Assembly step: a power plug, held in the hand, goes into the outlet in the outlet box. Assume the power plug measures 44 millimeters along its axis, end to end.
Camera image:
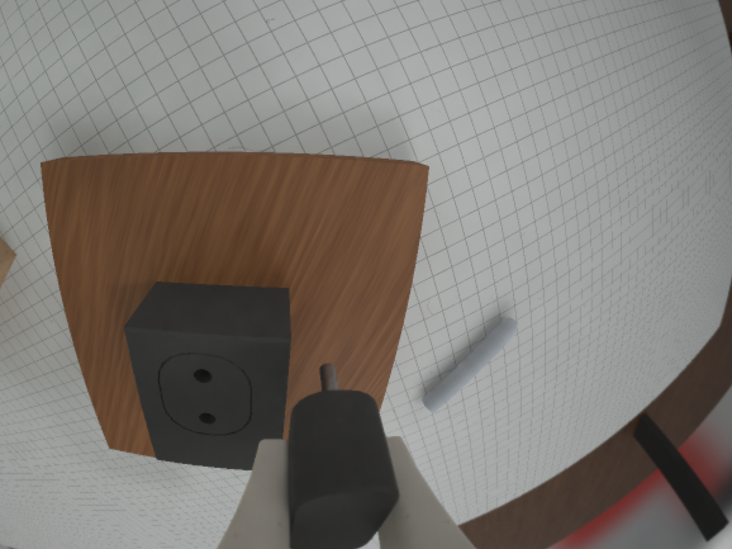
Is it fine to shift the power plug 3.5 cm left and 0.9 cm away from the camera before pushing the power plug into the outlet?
Not yet. Tilt the power plug's rear end 3 degrees towards the camera, pivoting on its leading end. Then make that move, and guide it straight in.
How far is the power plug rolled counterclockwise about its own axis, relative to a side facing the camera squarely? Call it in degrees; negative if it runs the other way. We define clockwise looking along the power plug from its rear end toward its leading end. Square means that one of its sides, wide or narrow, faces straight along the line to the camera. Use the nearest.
-11
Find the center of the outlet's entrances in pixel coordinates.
[205, 398]
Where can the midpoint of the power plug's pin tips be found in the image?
[323, 391]
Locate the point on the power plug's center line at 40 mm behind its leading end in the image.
[335, 515]
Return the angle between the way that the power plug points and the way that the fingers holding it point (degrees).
3 degrees
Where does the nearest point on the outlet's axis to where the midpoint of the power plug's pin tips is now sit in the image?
[203, 403]
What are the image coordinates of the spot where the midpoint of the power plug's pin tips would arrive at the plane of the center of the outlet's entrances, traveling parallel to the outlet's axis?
[322, 385]
